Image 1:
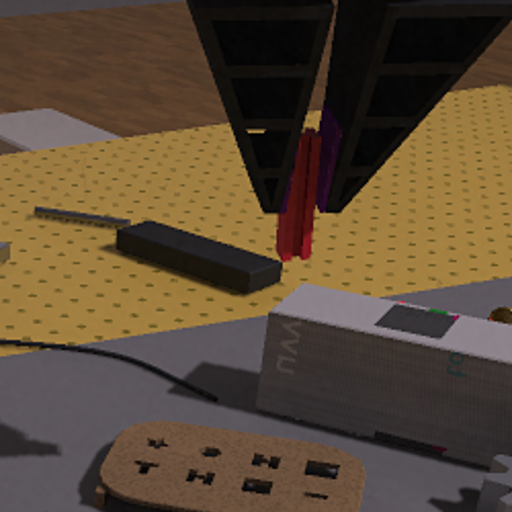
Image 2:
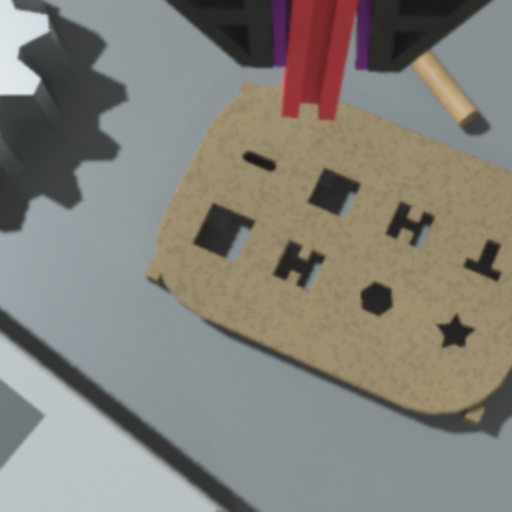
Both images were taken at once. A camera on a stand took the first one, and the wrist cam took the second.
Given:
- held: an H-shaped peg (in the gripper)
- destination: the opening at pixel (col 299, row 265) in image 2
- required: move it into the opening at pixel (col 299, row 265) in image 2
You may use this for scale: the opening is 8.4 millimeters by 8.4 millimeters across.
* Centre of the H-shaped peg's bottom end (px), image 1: [292, 254]
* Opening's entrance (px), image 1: [265, 460]
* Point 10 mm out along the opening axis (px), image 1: [269, 432]
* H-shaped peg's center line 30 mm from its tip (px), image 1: [301, 148]
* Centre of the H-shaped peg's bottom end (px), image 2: [308, 95]
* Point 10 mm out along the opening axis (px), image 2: [298, 251]
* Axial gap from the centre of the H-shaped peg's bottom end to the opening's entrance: 68.9 mm
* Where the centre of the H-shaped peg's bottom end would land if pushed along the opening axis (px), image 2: [315, 235]
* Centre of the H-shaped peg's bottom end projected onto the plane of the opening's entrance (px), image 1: [260, 470]
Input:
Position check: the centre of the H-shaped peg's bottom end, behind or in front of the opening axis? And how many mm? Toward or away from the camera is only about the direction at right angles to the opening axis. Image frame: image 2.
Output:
Behind, 6.2 mm
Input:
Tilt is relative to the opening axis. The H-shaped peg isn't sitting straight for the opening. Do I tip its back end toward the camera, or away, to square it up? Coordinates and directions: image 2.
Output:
Toward
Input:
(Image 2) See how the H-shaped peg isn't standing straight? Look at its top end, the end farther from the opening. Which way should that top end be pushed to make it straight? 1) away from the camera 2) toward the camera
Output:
2
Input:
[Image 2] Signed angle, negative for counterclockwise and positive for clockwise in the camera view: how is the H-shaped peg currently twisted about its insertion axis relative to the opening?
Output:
-22°
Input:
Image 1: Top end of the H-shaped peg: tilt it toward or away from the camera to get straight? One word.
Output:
away
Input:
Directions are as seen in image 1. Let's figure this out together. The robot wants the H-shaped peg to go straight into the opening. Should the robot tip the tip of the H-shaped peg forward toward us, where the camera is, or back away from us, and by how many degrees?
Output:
Forward toward us, 6 degrees.
